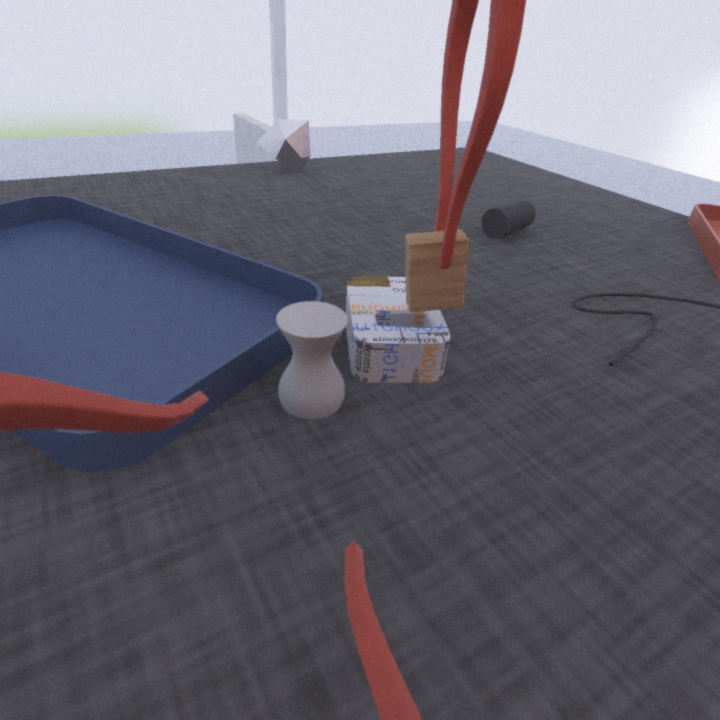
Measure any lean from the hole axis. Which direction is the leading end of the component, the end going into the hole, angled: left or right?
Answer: right

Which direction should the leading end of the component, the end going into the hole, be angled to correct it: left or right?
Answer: left

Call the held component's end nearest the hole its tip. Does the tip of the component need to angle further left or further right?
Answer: Further left

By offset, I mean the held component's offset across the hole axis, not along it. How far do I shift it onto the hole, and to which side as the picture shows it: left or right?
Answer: 13 mm to the left

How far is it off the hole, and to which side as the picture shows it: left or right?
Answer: 13 mm to the right

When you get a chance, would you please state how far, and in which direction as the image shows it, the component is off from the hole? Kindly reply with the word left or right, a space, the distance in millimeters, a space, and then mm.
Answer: right 13 mm
